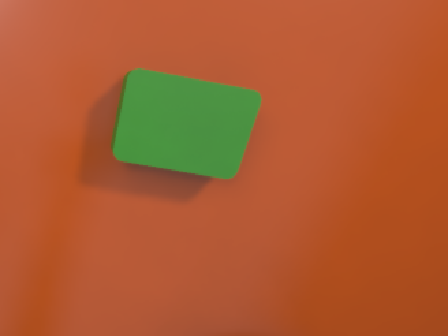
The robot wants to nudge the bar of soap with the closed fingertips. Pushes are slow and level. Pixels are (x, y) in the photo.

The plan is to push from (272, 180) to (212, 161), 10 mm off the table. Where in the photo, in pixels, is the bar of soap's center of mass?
(180, 125)

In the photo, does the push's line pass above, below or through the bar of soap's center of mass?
Below it

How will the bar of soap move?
It slides, and turns clockwise by about 10° (seen from above).
